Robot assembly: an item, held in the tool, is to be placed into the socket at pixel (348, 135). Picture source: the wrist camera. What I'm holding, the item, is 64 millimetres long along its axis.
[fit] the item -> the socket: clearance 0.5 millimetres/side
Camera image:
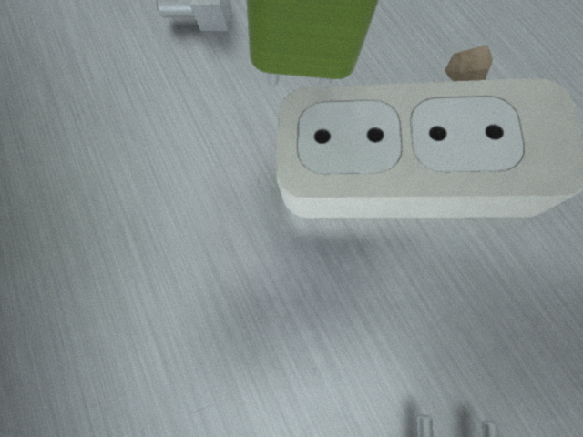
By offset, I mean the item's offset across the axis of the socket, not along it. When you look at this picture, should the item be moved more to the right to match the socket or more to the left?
right
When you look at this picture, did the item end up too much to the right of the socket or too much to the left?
left
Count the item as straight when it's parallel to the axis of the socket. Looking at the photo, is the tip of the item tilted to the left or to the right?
To the left.
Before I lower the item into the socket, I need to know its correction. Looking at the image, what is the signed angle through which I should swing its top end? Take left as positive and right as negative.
9.4°
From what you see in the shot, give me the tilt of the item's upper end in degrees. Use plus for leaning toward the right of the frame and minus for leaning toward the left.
9.4°
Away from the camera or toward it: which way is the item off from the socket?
away
